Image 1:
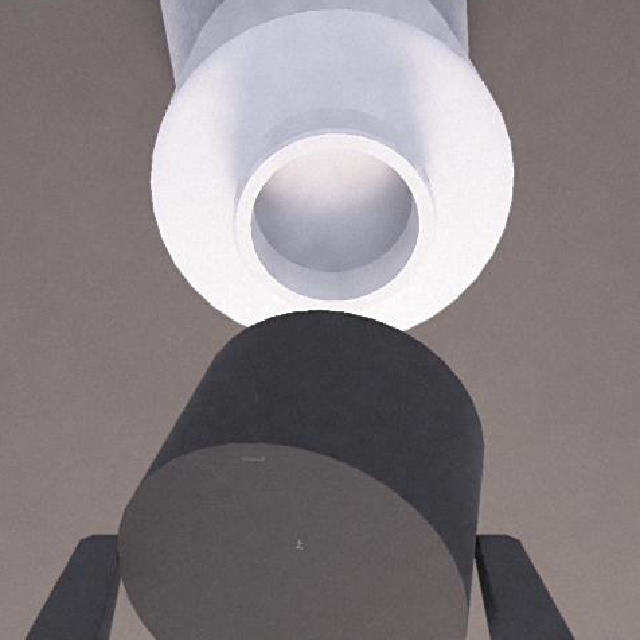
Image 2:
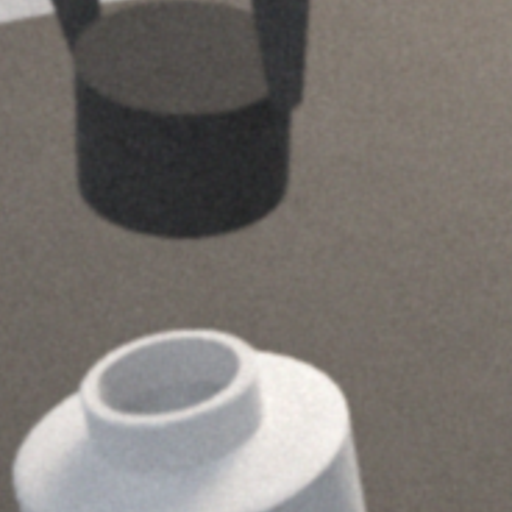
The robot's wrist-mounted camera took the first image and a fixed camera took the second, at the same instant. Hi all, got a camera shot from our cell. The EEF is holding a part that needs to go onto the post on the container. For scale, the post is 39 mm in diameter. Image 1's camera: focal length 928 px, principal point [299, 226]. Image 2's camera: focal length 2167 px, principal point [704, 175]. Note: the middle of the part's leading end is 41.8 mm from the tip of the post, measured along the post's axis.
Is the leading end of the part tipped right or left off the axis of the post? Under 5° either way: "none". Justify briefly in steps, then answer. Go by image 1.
Leading end at [336, 436]
30 mm back along its center line: [288, 580]
If it were straight, that would be at [344, 586]
The difference has a component of 55.7 px left
At about 7.89 px/mm, that's 55.7 / 7.89 = 7.1 mm
Its tail end leans asin(7.1 / 30) = 14° that way, so its leading end points right
So: right
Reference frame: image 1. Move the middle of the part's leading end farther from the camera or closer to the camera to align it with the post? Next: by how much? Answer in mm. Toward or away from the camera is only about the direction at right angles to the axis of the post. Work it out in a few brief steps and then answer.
Image 1: leading end at [336, 436], post at [334, 227]
Image 2: leading end at [183, 178], post at [168, 375]
Let g be the gap along the axis, d the offset away from image 1's camera, and s the offset to the right in image 1
s ≈ -2.1 mm
In image 1 it looks 32.3 mm out along the axis: 0.43 g + 0.9 d + 0.01 s = 32.3
In image 2 it looks 41.2 mm out along the axis: 0.86 g + 0.38 d + 0.34 s = 41.2
Solving: g = 41.7 mm, d = 16.0 mm
So: closer, 16.0 mm
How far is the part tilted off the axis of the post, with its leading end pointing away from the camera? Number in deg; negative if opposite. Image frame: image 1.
1
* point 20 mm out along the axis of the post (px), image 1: [338, 278]
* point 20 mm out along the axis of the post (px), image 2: [151, 298]
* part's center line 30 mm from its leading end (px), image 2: [184, 62]
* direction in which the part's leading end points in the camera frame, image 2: [-0.14, 0.82, 0.56]
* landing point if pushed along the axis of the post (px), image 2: [216, 339]
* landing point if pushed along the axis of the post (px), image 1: [328, 301]
